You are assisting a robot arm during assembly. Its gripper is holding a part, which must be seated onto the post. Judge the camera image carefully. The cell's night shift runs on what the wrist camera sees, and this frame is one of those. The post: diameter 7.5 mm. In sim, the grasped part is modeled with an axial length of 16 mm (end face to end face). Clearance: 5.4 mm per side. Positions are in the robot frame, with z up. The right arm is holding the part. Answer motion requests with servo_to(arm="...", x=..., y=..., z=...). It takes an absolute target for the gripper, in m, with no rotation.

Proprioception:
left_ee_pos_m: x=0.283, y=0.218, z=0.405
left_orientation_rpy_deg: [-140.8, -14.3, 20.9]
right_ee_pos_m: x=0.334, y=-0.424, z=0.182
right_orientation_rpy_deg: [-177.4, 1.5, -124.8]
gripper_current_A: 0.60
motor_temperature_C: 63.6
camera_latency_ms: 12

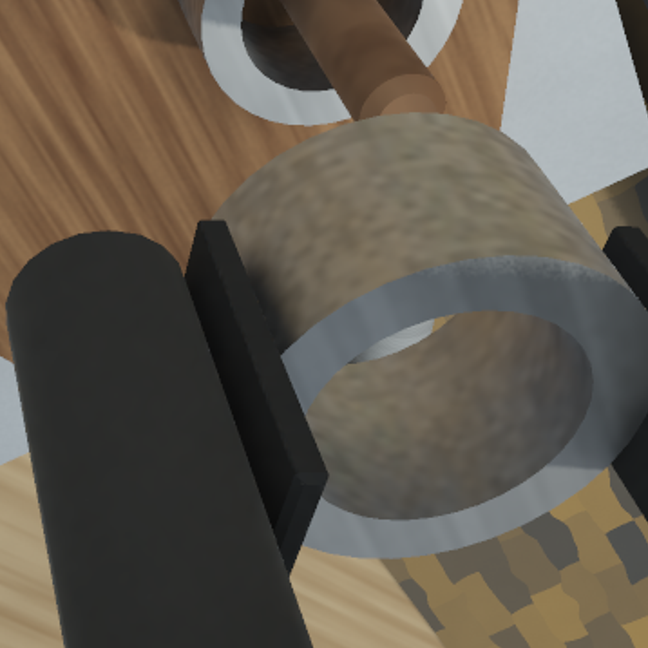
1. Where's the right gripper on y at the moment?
-0.424
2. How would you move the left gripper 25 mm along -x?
servo_to(arm="left", x=0.258, y=0.218, z=0.405)
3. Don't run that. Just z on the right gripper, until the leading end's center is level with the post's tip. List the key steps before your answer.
Now at x=0.334, y=-0.424, z=0.182
Move by x=0.000, y=0.000, z=-0.025
x: 0.334 + 0.000 = 0.334
y: -0.424 + 0.000 = -0.424
z: 0.182 - 0.025 = 0.157
Answer: servo_to(arm="right", x=0.334, y=-0.424, z=0.157)
